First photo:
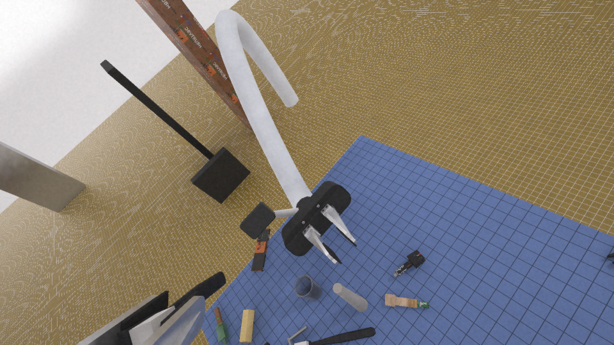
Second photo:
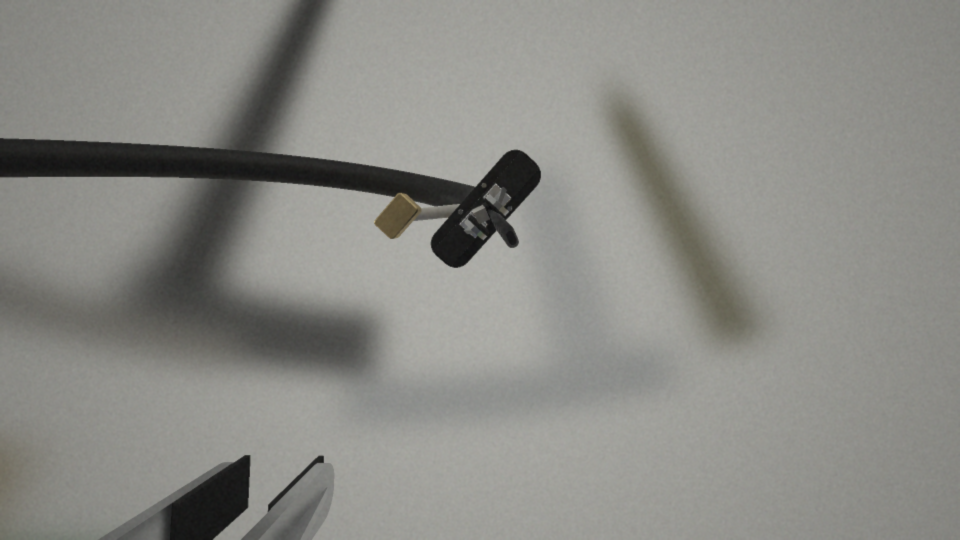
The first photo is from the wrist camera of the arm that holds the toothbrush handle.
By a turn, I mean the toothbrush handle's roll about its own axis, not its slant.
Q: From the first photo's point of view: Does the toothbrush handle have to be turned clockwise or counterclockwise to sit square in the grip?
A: clockwise
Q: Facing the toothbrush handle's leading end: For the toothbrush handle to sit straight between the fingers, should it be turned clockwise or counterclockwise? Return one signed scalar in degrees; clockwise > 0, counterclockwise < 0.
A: -24
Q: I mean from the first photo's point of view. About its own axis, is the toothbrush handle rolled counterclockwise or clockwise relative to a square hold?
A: counterclockwise
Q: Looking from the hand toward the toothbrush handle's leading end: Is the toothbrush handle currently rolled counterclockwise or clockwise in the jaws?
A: counterclockwise
